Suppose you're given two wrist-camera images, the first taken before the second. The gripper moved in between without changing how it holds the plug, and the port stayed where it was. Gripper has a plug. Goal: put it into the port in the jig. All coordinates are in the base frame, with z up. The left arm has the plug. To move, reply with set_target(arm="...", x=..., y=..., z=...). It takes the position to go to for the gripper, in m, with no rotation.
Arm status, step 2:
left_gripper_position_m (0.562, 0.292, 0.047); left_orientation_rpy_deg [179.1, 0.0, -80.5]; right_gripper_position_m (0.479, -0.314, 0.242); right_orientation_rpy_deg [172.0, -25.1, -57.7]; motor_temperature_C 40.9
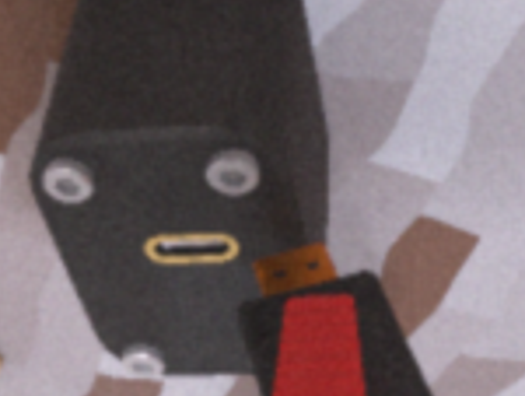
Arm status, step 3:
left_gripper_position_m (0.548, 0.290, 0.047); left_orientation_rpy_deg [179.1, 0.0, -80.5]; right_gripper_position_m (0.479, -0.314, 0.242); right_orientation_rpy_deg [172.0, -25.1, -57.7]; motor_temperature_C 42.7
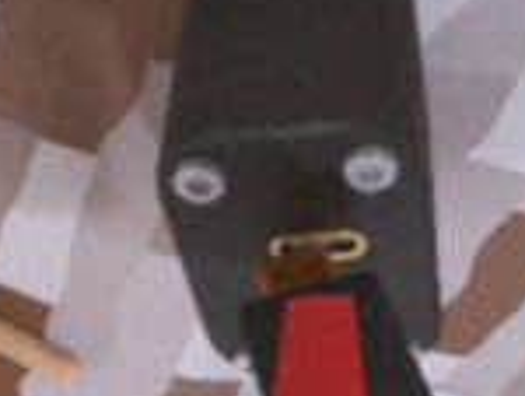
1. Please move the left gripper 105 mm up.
set_target(arm="left", x=0.548, y=0.290, z=0.152)
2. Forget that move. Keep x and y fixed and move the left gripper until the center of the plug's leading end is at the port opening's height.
set_target(arm="left", x=0.548, y=0.290, z=0.046)
